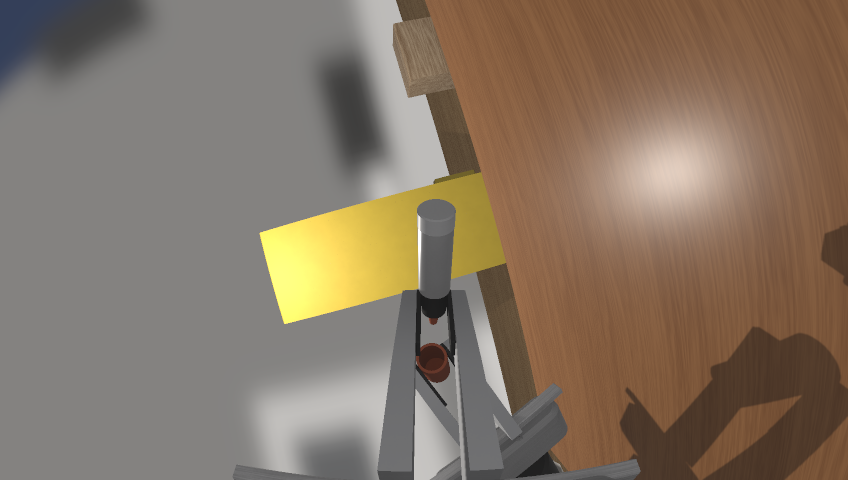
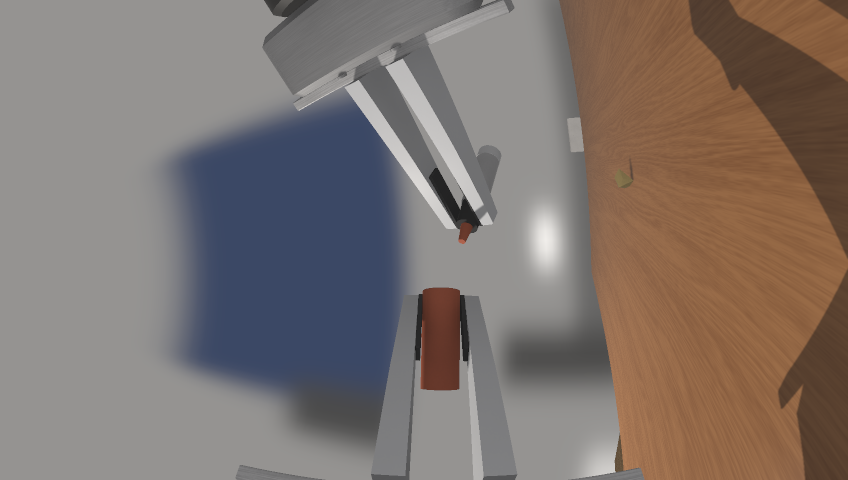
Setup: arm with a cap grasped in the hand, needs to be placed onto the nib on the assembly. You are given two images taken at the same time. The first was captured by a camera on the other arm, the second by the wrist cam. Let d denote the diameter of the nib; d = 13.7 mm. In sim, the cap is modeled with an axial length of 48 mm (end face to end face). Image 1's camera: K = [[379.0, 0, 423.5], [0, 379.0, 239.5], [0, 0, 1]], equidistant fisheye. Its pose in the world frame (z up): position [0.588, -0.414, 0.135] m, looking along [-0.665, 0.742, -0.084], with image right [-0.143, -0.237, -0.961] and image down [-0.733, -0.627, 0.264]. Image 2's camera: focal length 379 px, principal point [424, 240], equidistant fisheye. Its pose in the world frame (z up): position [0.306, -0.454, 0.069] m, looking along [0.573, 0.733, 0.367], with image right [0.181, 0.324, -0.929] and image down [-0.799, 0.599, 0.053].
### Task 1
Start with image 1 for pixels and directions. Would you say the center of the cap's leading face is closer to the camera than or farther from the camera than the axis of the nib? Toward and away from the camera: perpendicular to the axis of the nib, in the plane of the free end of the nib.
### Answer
Closer

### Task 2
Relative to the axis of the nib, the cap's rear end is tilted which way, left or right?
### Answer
Right

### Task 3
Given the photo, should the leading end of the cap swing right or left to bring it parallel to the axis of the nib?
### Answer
Right

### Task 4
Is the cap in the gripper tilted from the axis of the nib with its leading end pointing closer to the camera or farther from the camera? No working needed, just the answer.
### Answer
Closer
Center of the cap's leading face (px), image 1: [431, 358]
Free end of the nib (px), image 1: [433, 321]
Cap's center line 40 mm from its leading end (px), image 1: [436, 368]
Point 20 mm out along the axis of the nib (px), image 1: [432, 343]
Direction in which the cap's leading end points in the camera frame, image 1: [-0.10, -0.47, -0.88]
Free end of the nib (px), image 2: [461, 241]
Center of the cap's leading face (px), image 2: [441, 290]
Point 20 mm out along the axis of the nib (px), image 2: [451, 272]
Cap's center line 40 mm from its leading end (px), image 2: [440, 371]
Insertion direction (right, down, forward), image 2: [0.32, -0.80, 0.51]
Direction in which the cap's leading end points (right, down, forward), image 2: [0.02, -0.95, 0.31]
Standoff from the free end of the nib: 32.3 mm
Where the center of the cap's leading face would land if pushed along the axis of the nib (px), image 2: [459, 238]
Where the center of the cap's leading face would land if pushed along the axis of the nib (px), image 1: [432, 325]

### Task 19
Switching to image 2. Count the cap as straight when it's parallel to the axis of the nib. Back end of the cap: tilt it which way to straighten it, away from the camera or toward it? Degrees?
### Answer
Toward the camera, 13.7°
